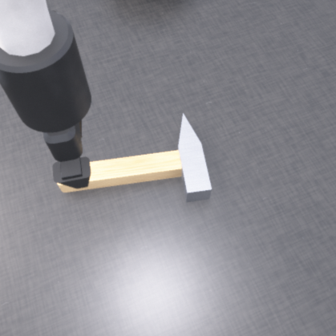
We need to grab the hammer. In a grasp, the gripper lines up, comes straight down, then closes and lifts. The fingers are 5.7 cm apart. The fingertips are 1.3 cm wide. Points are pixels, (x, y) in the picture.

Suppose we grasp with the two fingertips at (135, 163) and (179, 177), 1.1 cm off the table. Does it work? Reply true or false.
false
